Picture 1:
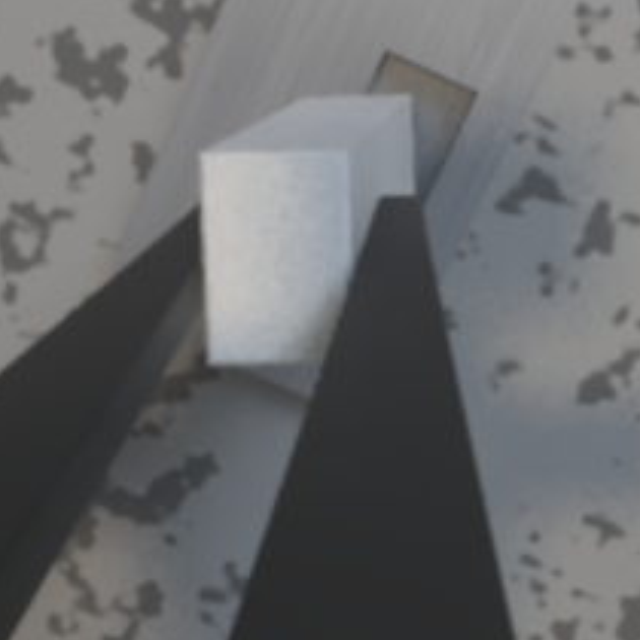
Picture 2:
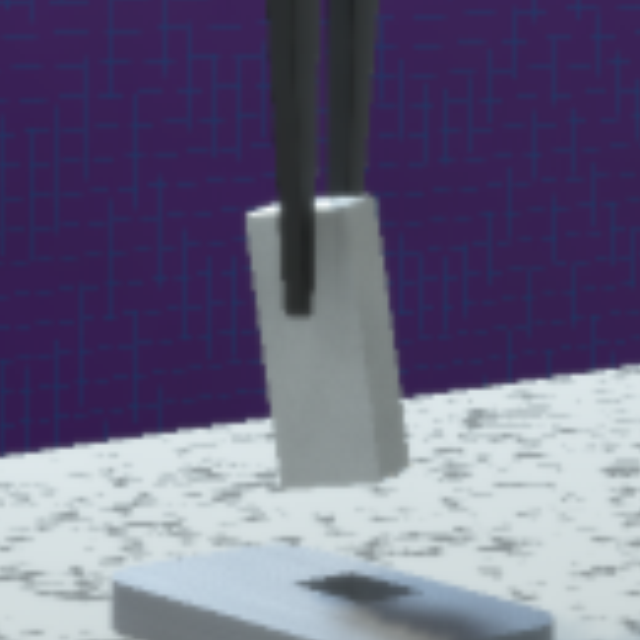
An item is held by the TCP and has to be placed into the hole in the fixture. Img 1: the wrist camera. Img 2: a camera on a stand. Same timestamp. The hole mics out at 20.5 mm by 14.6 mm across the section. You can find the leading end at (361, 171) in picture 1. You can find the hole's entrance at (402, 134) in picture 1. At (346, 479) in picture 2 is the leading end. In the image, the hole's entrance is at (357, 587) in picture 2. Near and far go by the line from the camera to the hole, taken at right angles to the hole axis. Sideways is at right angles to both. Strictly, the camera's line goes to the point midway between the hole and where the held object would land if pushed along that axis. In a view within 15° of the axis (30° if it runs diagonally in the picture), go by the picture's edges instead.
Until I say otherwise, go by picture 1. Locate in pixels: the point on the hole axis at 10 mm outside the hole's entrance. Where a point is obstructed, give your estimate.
(395, 154)
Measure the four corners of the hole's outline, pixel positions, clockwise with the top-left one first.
(385, 49), (478, 92), (419, 216), (326, 174)
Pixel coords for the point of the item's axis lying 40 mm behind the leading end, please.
(298, 236)
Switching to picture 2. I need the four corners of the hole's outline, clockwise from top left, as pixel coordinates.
(289, 583), (352, 572), (425, 591), (361, 603)
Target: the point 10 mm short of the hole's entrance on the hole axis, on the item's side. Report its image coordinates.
(357, 532)
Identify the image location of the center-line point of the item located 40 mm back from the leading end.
(317, 258)
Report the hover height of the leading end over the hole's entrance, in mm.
20.1 mm
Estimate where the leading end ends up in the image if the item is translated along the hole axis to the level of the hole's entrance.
(344, 591)
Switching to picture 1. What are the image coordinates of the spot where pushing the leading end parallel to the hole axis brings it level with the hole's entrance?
(378, 128)
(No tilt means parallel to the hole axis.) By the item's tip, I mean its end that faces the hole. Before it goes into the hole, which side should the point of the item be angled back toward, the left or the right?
It should be angled back toward the left.
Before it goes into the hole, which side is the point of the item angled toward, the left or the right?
It's angled toward the right.
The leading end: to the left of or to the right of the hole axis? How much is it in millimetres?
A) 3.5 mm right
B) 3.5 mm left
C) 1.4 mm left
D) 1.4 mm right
B
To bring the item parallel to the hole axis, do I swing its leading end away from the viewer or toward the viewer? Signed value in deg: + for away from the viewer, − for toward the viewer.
-7
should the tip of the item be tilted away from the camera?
no
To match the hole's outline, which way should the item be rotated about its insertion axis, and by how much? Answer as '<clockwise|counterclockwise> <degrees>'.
clockwise 27
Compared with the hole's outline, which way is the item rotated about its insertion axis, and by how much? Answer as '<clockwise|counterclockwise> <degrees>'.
counterclockwise 27
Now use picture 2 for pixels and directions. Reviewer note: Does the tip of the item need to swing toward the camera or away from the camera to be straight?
The tip needs to swing 2° away from the camera.
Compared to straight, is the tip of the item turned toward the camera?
Yes
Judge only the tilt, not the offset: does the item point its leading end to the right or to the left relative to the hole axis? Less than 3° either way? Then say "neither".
Right
